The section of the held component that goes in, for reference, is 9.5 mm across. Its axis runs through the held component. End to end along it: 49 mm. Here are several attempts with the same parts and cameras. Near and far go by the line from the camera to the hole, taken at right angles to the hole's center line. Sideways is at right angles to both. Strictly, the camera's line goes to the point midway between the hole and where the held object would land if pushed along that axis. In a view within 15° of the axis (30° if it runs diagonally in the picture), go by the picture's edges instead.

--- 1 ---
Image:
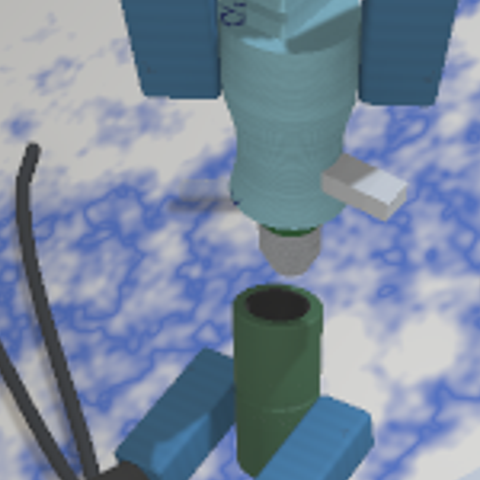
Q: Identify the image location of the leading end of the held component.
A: [290, 261]
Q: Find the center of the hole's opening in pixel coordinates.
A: [277, 304]
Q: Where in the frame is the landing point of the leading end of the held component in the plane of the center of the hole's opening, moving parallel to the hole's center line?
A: [289, 305]

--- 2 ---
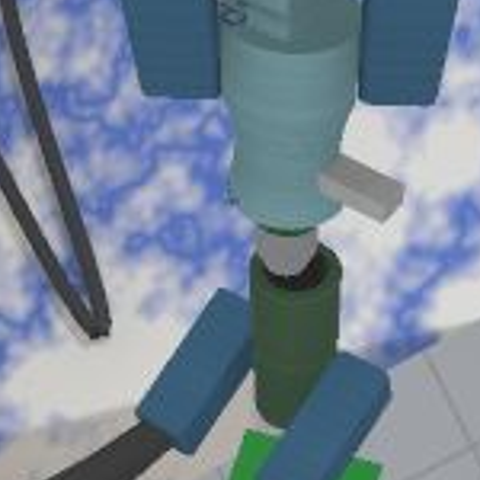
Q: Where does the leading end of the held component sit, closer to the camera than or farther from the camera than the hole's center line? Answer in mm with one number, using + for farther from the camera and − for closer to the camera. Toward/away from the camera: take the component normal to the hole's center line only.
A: -1
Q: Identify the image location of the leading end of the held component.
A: [285, 261]
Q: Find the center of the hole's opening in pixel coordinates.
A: [295, 266]
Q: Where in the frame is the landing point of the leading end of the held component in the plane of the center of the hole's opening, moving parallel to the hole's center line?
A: [285, 270]

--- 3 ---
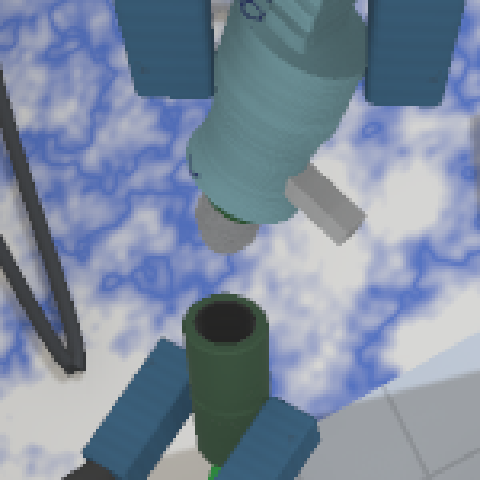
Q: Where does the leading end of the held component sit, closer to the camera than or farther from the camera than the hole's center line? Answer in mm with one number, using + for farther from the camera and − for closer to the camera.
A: -2
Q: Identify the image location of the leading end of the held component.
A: [220, 237]
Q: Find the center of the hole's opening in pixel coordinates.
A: [225, 322]
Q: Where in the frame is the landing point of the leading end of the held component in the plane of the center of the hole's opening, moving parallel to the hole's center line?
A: [227, 330]

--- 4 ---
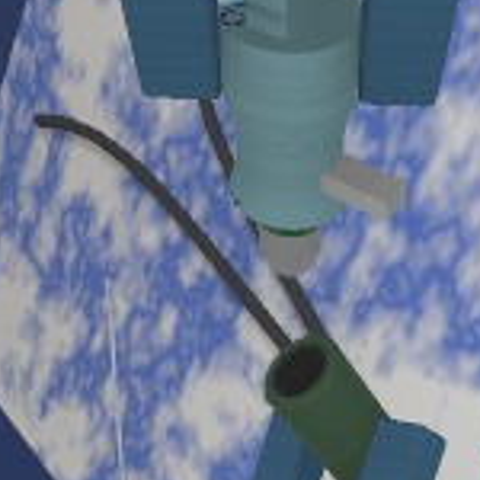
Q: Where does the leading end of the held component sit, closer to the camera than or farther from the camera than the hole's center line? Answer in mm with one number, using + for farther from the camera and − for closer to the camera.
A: 5
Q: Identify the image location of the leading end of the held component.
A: [290, 261]
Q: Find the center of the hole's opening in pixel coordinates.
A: [299, 370]
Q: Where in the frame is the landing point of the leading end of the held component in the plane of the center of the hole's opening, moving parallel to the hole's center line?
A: [330, 318]

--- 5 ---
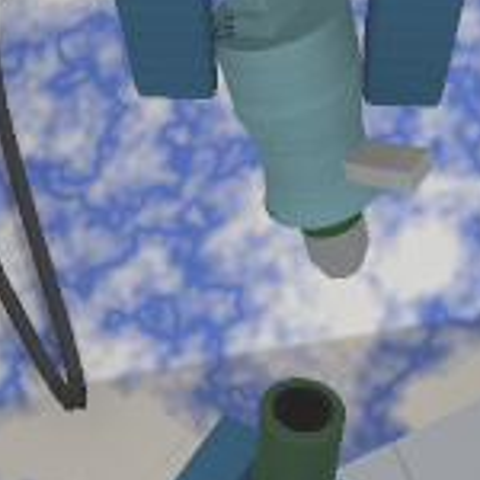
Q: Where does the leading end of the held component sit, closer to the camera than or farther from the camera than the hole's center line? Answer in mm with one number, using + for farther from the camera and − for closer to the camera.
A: 10
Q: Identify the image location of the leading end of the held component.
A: [343, 264]
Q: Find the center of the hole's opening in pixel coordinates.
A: [302, 408]
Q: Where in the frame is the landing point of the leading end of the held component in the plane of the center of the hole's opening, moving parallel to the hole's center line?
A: [328, 369]

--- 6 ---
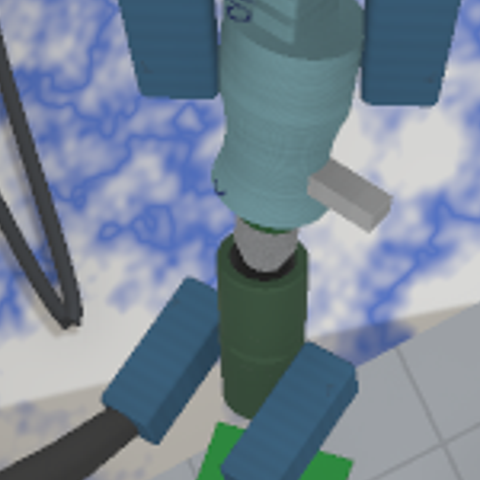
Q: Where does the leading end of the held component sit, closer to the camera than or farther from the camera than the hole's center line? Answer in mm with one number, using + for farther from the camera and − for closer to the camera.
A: -2
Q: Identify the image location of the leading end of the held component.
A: [263, 256]
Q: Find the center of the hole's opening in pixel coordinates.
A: [262, 256]
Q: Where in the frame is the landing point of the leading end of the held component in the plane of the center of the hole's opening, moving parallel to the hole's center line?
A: [263, 264]

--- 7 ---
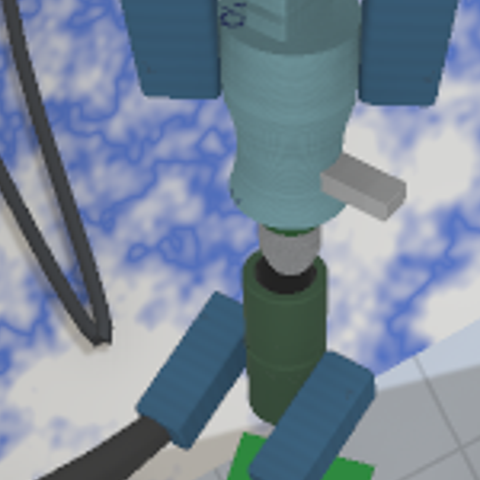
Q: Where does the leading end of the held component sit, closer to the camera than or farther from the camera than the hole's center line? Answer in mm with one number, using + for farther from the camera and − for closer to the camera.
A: -9
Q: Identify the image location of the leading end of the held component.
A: [290, 260]
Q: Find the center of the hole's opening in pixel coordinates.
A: [285, 271]
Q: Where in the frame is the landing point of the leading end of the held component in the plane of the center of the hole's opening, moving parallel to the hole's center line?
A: [290, 312]
